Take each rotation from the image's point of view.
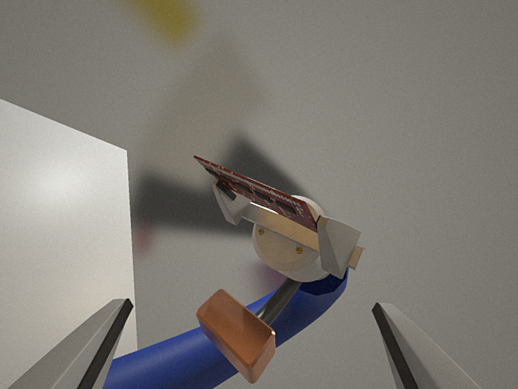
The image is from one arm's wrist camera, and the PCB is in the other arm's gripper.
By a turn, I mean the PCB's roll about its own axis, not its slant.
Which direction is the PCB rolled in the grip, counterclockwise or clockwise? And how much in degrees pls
Clockwise, 4 degrees

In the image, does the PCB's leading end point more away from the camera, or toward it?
Toward

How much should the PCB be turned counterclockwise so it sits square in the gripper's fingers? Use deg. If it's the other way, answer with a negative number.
+4
